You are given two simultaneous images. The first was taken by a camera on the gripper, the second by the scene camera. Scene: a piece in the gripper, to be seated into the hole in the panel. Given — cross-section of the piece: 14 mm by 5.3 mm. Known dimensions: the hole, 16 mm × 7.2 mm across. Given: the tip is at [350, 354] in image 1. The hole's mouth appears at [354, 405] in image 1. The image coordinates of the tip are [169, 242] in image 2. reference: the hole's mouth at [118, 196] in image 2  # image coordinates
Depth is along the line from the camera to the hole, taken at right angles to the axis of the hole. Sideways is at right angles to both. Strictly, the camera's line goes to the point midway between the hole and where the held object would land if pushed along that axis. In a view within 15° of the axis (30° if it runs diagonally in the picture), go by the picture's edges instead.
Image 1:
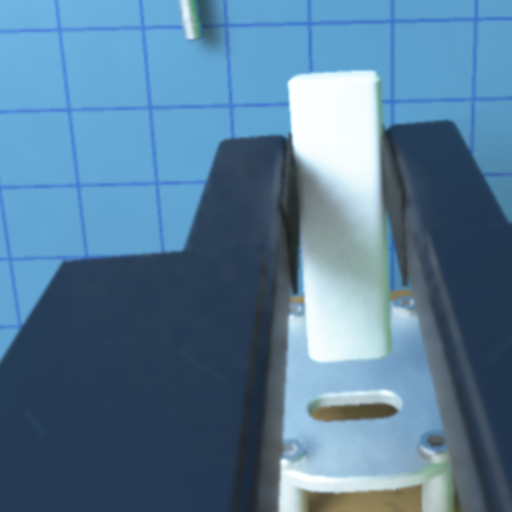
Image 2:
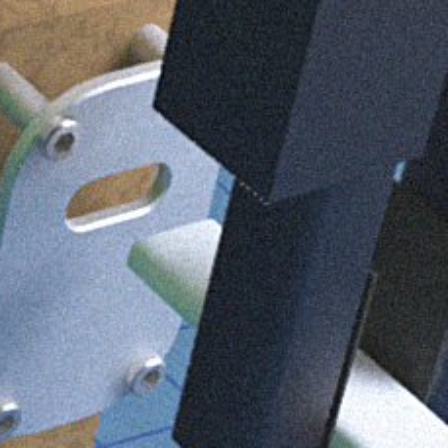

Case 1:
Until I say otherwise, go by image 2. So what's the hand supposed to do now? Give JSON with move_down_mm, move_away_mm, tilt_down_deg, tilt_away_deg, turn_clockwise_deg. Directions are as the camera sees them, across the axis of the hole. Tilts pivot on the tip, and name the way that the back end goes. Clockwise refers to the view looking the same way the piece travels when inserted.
{"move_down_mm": 0.0, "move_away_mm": 0.0, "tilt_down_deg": 0, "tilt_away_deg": 0, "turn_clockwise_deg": 0}
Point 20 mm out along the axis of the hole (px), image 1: [348, 302]
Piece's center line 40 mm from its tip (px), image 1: [337, 129]
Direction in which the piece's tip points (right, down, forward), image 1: [0.06, 0.95, 0.30]
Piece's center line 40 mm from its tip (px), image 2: [382, 435]
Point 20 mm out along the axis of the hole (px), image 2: [218, 287]
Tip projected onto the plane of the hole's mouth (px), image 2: [118, 196]
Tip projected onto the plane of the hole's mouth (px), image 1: [353, 405]
